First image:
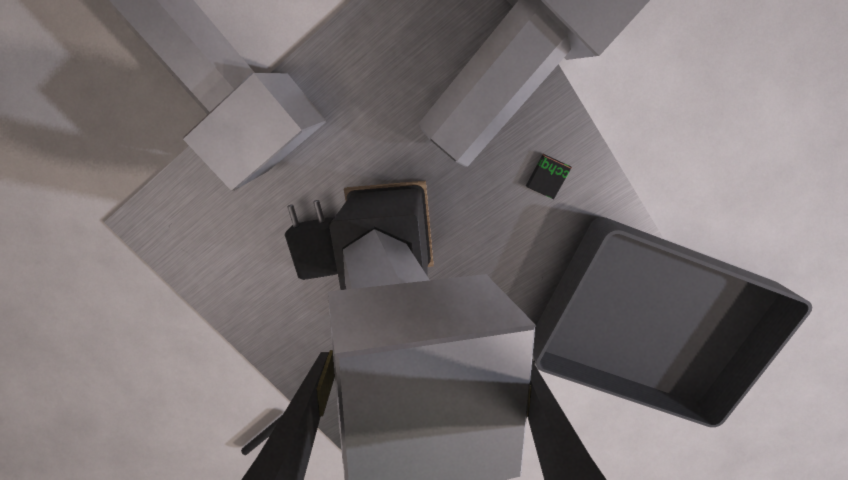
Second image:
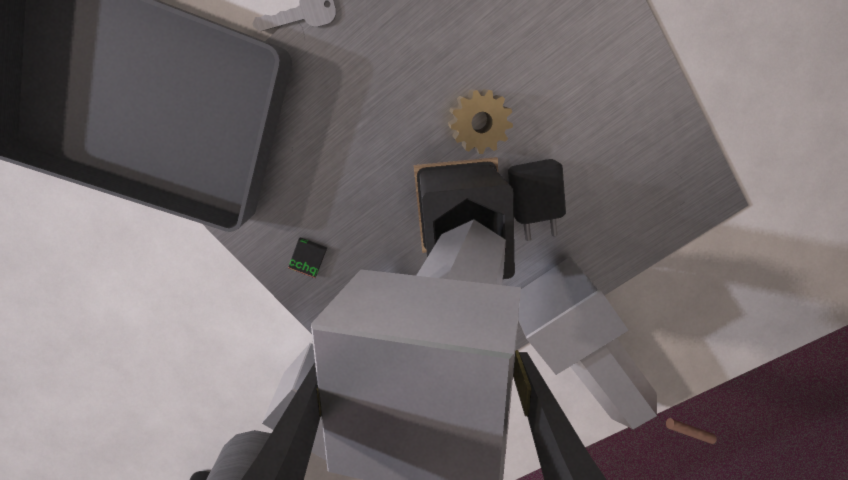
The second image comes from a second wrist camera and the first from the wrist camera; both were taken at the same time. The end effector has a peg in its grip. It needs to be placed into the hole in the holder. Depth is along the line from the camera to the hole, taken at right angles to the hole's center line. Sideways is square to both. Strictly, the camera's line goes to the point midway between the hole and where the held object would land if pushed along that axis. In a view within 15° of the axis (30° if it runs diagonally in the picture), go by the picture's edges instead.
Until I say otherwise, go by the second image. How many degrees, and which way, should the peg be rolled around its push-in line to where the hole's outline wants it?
5° counterclockwise.
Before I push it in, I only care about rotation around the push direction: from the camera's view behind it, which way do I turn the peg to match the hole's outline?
Counterclockwise
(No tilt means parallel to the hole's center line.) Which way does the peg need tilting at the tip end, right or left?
Left
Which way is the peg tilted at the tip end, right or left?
Right
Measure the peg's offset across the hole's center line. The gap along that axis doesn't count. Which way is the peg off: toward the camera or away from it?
Away from the camera, 5.3 mm.
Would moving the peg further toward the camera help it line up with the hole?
Yes
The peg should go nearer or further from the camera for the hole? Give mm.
Nearer, 5.3 mm.
